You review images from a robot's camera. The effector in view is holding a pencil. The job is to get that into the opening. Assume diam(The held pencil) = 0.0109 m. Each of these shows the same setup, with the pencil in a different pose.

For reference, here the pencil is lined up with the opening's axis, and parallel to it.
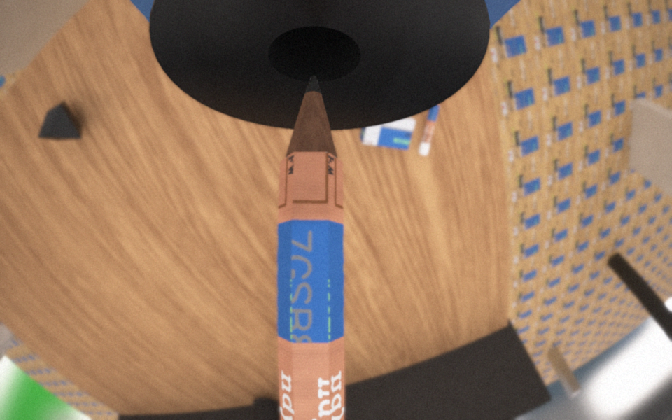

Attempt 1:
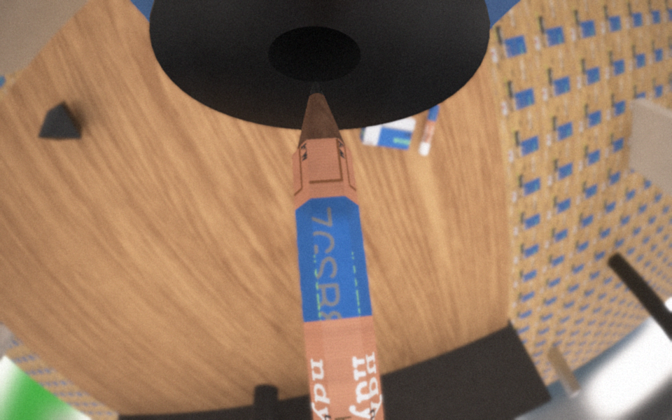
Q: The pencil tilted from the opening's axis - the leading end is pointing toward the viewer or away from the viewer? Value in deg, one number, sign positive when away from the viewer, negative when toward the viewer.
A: 10
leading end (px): (315, 83)
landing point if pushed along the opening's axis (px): (315, 73)

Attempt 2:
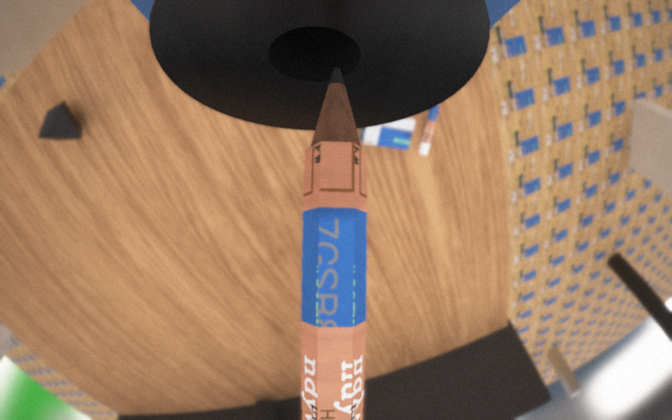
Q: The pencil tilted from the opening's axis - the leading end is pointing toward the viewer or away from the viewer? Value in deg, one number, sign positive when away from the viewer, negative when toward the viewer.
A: -2
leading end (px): (336, 68)
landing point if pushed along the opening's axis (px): (336, 57)

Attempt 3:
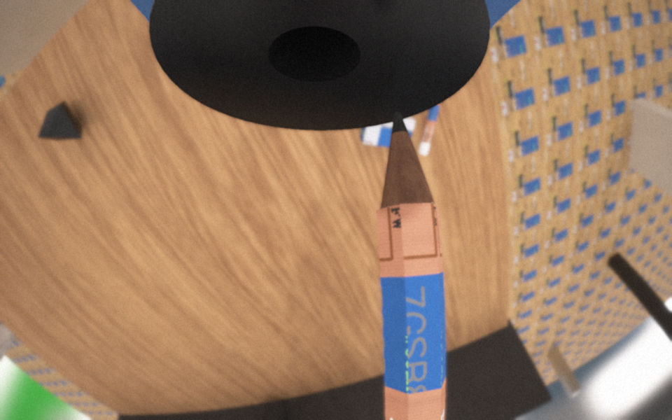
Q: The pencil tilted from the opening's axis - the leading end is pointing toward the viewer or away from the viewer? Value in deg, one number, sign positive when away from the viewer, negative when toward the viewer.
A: -1
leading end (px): (397, 112)
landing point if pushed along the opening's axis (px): (391, 54)

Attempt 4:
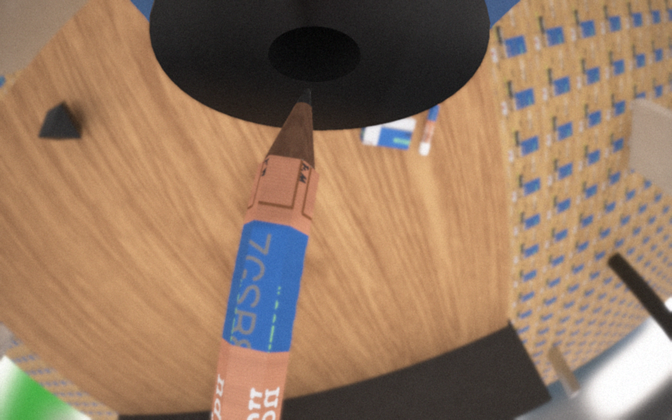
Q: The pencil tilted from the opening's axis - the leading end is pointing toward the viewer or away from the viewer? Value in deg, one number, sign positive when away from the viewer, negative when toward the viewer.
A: 6
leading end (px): (307, 89)
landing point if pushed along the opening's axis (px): (308, 62)

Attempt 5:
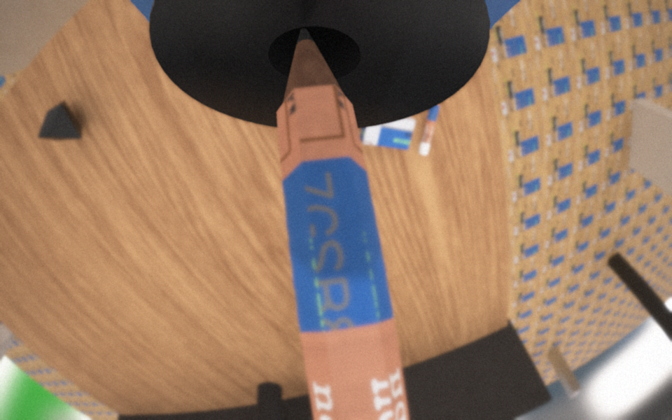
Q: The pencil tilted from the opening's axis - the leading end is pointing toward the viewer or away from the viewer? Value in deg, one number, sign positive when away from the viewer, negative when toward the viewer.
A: 8
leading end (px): (303, 30)
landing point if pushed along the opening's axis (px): (303, 25)
